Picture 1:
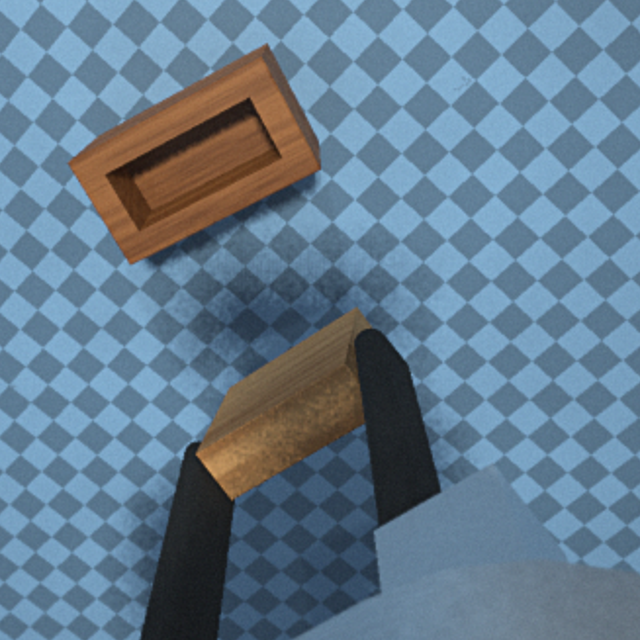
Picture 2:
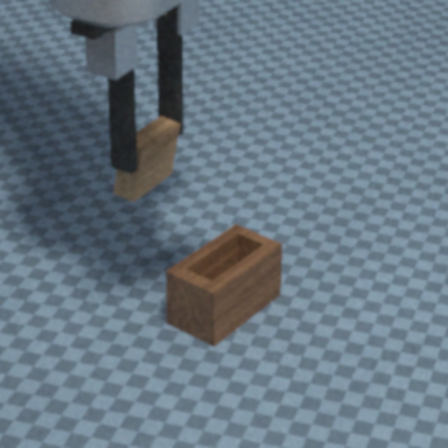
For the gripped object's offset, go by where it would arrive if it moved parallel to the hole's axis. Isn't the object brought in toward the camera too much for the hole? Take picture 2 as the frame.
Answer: No
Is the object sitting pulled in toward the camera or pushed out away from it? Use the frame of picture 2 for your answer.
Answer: Pushed out away from the camera, 24.2 mm.
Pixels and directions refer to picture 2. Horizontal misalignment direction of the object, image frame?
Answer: left
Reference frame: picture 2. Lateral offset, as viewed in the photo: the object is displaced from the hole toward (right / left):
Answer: Left
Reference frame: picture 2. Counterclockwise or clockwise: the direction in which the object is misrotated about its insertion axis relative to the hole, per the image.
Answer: counterclockwise
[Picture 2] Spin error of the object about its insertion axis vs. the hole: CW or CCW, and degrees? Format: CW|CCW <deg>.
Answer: CCW 10
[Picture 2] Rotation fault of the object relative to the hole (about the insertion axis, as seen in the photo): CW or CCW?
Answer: CCW
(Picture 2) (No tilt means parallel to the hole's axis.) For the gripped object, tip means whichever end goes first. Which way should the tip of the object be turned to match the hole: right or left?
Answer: Right
